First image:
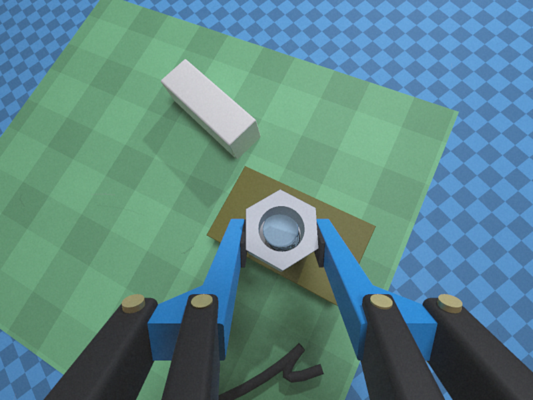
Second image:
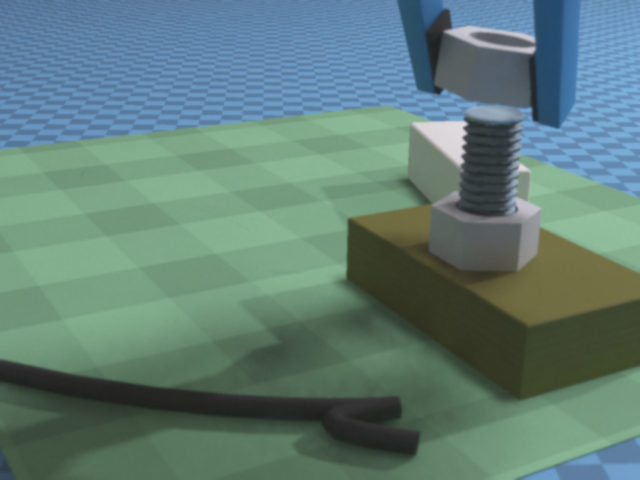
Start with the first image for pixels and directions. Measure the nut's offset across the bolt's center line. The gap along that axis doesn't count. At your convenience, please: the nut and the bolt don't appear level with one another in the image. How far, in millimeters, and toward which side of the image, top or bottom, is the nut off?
Toward the bottom, 3 mm

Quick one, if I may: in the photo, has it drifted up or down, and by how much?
Down, 3 mm

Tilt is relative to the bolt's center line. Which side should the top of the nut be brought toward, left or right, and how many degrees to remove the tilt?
Left, 7°

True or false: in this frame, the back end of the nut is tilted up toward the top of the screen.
True
